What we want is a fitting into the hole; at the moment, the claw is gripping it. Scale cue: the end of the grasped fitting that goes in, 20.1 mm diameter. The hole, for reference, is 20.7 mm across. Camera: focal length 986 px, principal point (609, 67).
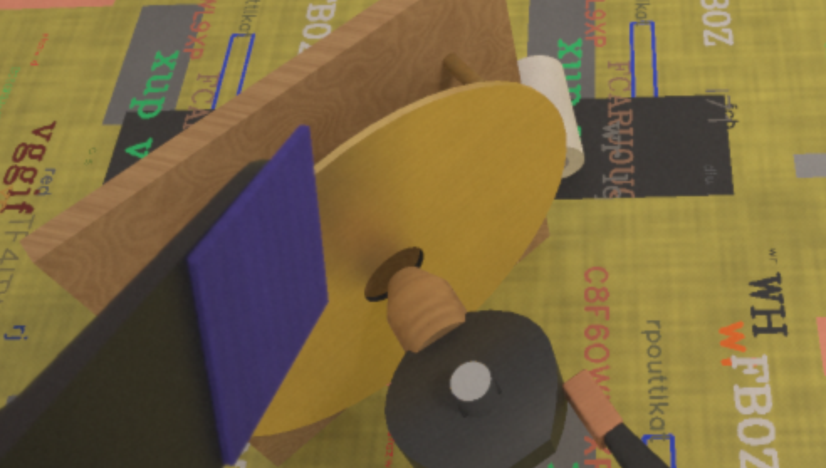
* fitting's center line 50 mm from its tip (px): (488, 415)
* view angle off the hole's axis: 63°
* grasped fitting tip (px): (404, 279)
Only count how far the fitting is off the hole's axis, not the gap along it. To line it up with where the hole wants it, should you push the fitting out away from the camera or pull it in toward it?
Pull in
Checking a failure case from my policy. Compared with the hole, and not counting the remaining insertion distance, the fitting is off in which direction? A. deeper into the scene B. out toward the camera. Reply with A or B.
A
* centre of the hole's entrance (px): (394, 274)
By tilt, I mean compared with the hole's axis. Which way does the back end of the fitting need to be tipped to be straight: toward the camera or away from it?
The back end needs to be tipped away from the camera.
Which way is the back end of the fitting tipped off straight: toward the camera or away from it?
The back end is tipped toward the camera.
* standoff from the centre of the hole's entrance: 1 mm
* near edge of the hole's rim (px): (383, 262)
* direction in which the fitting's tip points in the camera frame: [-0.56, -0.59, 0.58]
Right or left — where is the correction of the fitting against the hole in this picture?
Left
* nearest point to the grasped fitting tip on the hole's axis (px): (397, 278)
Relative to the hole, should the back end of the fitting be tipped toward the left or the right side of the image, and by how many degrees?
Toward the right side, 8 degrees
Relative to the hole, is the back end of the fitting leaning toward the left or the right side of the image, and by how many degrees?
Toward the left side, 8 degrees
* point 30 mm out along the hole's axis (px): (458, 347)
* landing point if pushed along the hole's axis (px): (401, 275)
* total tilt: 11°
